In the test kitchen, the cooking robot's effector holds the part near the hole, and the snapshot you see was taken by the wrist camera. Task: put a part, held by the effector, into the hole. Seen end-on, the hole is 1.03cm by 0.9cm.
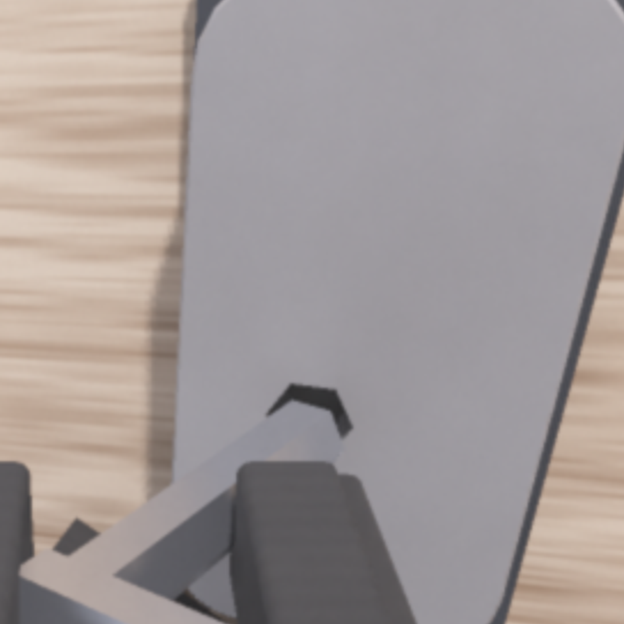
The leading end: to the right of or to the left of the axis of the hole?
Right

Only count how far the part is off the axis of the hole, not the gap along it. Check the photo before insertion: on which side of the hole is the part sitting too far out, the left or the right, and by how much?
The right, 0.7 mm

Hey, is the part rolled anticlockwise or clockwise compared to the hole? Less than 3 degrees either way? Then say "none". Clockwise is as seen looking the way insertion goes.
none

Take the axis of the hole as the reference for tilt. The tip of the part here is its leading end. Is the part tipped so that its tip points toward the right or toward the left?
Its tip points toward the right.

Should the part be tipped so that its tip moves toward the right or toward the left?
Its tip should move toward the left.

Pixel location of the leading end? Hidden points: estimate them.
(309,436)

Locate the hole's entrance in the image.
(308,421)

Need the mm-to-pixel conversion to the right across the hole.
8.7

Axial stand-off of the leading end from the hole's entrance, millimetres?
3.4 mm

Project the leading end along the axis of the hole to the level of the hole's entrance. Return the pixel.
(313,424)

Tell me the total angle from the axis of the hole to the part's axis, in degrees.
19 degrees
